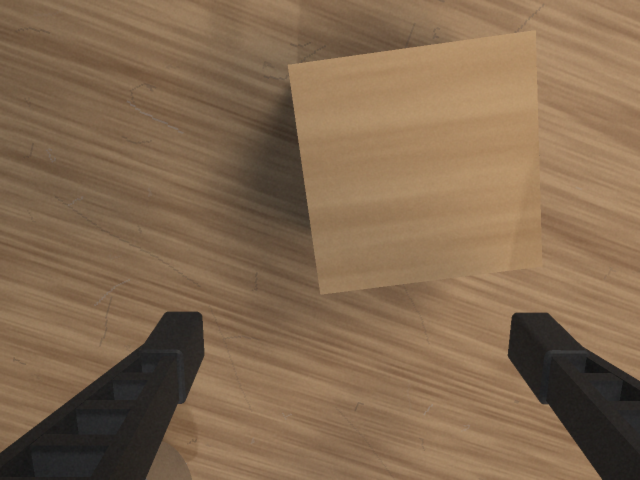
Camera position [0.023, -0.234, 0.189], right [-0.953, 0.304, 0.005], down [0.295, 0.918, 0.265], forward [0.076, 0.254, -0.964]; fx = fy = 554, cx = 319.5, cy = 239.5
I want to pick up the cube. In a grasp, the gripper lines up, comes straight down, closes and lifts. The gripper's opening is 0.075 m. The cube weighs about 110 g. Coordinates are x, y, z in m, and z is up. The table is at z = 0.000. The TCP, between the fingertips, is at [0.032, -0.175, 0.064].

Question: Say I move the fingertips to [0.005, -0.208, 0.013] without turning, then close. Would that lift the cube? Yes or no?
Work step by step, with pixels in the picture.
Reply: Open fingertips: [277, 151] and [515, 152]
Their height above the table: 0.013 m
Way in: clear.
The fingers overlap it by 0.043 m from their tips.
Width at the pads: 0.057 m
Once gripped, the pads press on it about 10° from head-on.
Weight: about 110 g
Center of mass: [403, 156], 0.001 m horizontally from the middle of where it's gripped
The pads can hold that.
Answer: Yes

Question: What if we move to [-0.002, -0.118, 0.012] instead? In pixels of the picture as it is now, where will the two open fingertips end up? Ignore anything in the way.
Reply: [377, 384] and [586, 384]

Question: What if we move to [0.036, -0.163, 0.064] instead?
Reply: [205, 383] and [502, 383]
